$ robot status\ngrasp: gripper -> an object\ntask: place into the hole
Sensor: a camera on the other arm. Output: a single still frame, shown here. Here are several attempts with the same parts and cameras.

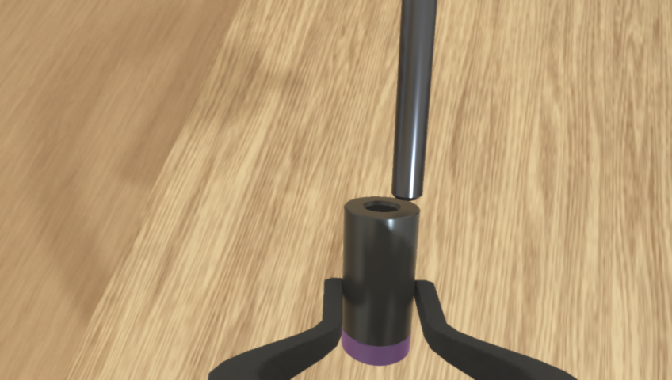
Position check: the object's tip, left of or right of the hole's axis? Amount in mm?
7.3 mm right

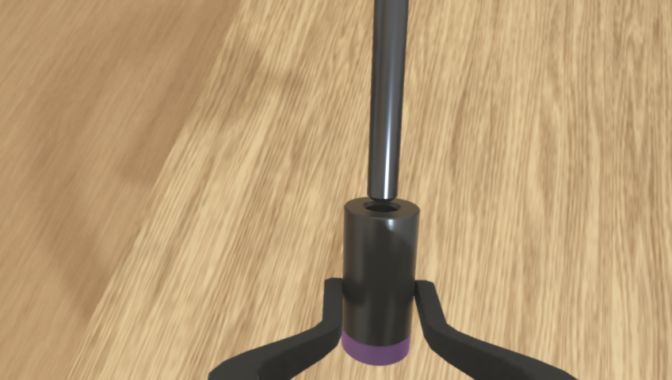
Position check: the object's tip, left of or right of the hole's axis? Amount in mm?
0.0 mm
